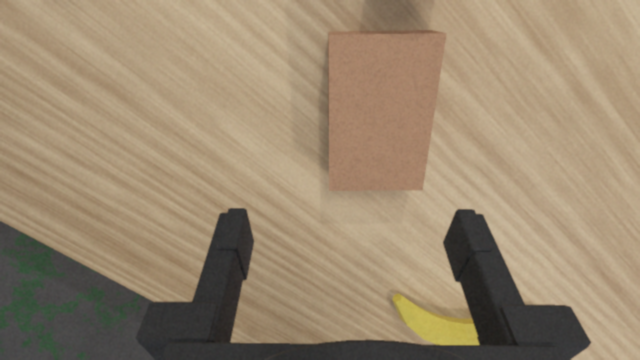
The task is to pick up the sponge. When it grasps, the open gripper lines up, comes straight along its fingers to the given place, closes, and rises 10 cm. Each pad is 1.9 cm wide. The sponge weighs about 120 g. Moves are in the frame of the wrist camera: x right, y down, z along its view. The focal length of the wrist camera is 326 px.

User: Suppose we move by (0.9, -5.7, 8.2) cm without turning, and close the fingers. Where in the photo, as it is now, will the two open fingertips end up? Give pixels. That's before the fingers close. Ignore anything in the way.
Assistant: (291, 121) and (413, 121)

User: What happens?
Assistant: A finger hits the sponge on the way in.
